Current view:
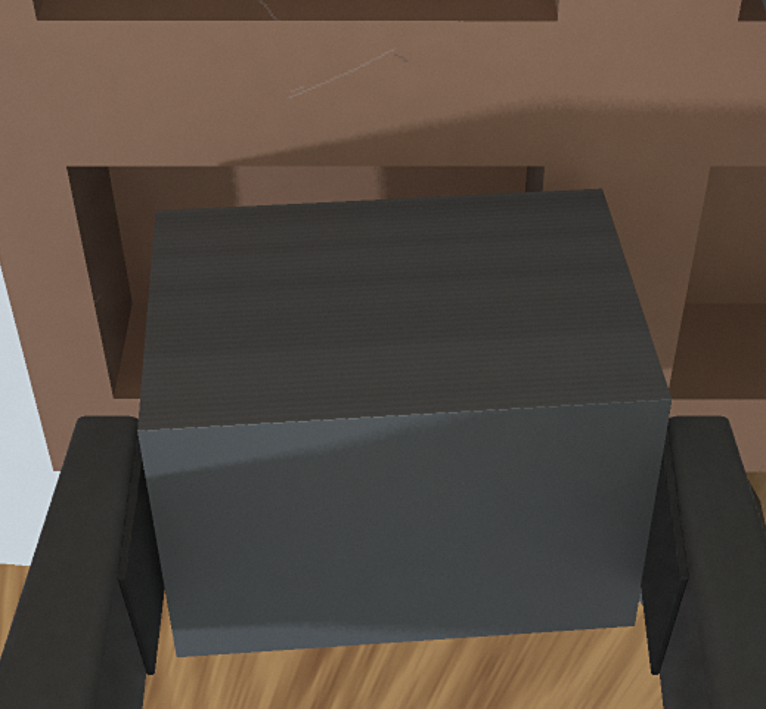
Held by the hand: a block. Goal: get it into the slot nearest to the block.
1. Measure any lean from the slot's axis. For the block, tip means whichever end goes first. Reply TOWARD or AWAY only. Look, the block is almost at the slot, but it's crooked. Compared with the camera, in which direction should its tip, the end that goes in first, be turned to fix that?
TOWARD
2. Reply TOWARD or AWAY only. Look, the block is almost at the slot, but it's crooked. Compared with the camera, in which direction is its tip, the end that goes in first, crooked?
AWAY
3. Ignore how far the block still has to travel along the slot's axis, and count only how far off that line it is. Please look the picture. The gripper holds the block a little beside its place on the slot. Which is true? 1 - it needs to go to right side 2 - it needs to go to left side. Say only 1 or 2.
2
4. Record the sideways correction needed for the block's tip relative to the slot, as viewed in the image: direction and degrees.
Right, 5°
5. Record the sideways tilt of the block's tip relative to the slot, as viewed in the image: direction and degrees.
Left, 5°
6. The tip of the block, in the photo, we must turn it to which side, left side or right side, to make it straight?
right
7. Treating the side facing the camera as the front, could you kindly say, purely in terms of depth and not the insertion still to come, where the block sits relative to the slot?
In front of it
